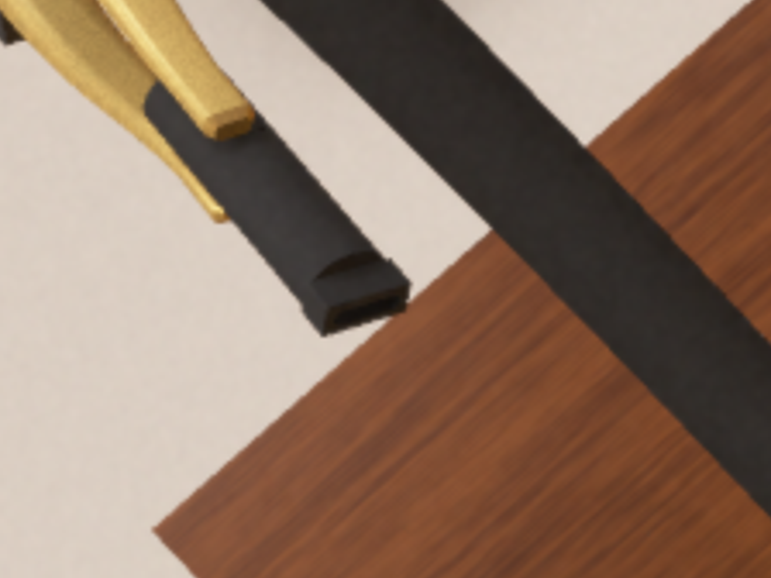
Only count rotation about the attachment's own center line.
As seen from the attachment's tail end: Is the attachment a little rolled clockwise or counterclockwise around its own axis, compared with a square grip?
counterclockwise
